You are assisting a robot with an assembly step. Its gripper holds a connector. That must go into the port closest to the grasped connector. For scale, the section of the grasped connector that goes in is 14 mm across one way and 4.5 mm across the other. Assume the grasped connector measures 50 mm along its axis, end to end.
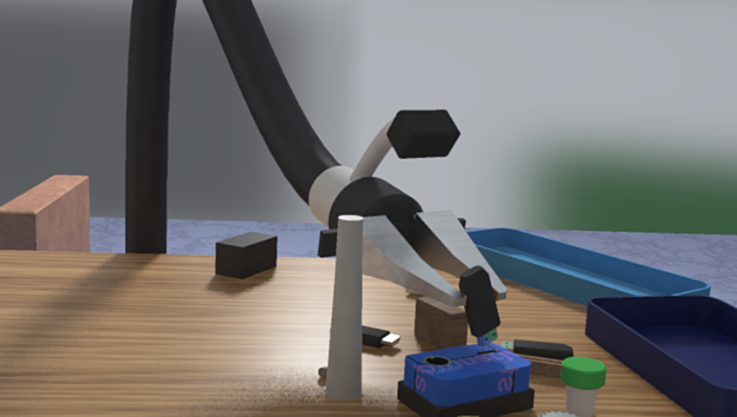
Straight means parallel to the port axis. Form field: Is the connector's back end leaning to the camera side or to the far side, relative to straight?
The back end leans 14° to the camera side.
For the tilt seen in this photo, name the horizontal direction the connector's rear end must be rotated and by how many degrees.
Right, 16°
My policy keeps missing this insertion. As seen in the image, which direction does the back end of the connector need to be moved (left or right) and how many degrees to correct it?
Right, 16 degrees
